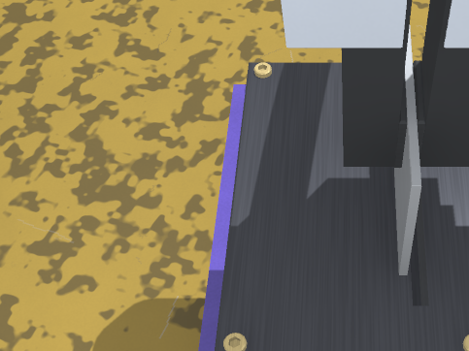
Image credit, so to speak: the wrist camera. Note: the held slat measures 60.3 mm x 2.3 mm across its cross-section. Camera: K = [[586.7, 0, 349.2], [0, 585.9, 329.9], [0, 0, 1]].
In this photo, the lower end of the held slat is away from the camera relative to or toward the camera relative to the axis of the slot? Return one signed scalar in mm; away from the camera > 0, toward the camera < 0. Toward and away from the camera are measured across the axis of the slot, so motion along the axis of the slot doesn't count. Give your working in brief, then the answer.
Leading end at (398, 190), slot at (415, 213)
Gap along the axis ≈ 0.1 mm
Pushed straight in, it lands at (398, 190)
Its miss has a component of 20.5 px away from the camera
Scale that way ≈ 2.66 px/mm
Offset = 20.5 / 2.66 = 7.7 mm
=> +7.7
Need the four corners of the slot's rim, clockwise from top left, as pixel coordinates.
(403, 134), (417, 134), (429, 305), (412, 305)
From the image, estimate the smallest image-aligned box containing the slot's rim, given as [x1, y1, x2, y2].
[403, 134, 429, 305]
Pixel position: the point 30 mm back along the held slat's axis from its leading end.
(407, 111)
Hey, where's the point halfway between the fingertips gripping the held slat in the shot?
(404, 138)
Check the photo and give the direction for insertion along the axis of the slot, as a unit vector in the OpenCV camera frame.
[0.00, 0.46, 0.89]
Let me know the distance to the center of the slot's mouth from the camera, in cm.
17.6 cm
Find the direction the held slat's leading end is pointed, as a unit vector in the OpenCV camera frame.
[0.00, 0.46, 0.89]
